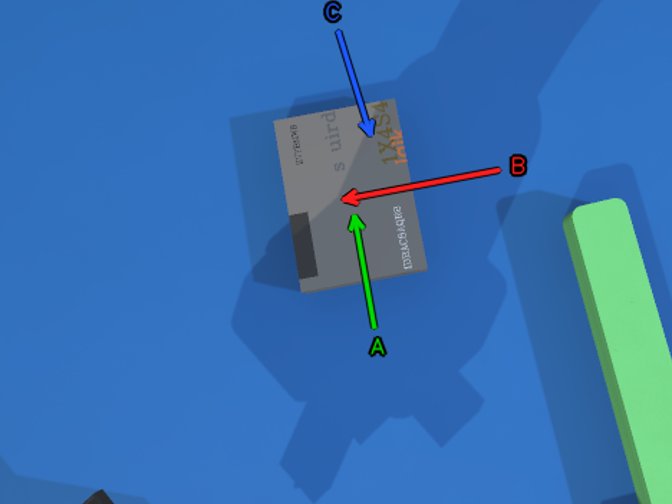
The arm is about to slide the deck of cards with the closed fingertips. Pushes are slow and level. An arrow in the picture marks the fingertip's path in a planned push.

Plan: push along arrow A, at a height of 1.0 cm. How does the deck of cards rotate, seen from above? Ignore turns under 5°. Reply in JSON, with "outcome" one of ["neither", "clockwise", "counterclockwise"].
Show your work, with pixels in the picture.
The push goes from (374, 327) to (354, 216).
In the picture, it goes mostly up.
The center of mass is at (351, 196).
The push's line passes through the center of mass.
Pushing up, through the center of mass, slides it with almost no turn.
Answer: {"outcome": "neither"}
